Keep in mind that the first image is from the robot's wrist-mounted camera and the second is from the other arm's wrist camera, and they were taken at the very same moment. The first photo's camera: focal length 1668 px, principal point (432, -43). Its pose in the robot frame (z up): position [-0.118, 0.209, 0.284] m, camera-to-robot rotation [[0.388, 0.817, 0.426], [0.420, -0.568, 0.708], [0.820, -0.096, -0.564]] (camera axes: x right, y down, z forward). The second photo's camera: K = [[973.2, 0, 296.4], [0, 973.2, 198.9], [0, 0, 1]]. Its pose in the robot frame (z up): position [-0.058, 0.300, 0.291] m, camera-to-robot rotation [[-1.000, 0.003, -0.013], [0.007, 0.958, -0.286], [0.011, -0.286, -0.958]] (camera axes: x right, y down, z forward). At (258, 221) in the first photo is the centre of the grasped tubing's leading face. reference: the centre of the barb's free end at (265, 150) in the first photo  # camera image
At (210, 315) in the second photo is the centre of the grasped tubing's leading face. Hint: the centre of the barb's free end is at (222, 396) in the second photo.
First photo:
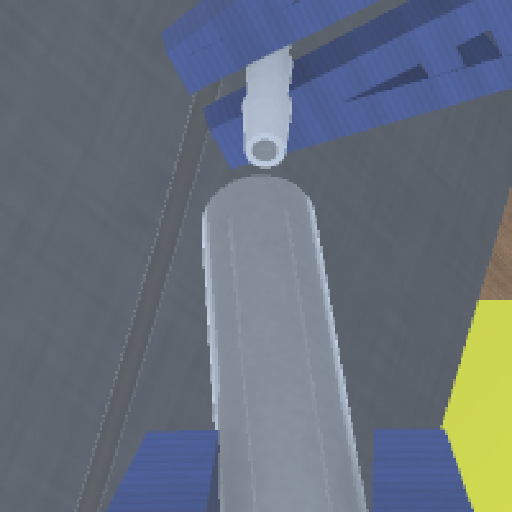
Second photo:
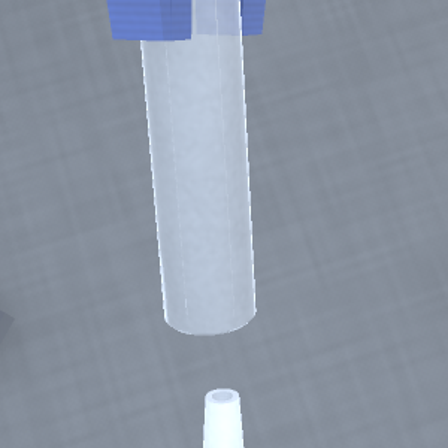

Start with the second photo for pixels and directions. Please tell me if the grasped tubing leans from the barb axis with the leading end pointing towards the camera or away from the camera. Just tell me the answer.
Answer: Away
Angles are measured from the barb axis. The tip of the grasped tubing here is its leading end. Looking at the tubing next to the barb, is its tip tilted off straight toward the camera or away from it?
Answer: Its tip is tilted off away from the camera.
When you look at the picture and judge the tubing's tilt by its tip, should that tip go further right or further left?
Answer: The tip should go further left.
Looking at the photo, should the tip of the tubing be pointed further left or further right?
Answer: It should be pointed further left.
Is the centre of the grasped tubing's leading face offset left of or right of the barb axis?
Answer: Left
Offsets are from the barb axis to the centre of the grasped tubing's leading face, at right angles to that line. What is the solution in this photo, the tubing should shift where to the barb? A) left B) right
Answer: B
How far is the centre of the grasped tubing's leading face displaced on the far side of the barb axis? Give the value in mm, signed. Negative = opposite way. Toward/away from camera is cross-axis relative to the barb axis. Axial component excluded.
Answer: 1
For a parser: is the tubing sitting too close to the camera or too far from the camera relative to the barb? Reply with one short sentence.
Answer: It is too far from the camera.
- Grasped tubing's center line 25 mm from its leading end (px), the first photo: (285, 441)
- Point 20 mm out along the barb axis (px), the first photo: (258, 302)
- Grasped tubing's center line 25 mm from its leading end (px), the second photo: (193, 61)
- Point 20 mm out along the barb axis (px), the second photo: (218, 200)
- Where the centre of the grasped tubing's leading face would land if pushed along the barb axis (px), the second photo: (212, 392)
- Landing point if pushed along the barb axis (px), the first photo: (261, 164)
